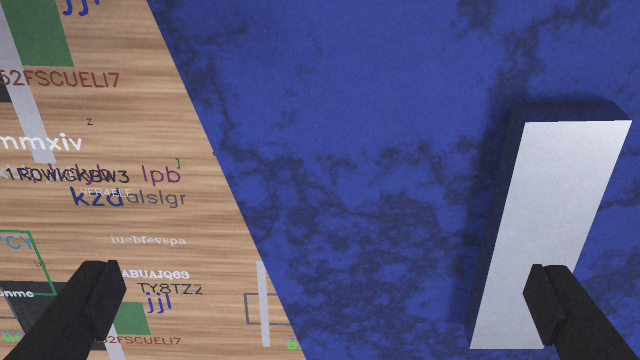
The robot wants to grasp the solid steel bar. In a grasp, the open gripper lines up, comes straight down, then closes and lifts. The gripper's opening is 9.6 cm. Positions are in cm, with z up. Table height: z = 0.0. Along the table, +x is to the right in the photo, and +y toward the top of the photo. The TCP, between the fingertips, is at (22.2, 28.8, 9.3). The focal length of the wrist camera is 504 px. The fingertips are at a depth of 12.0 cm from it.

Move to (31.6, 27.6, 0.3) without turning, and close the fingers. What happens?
It swings in the fingers, since they grip too far from its center of mass.
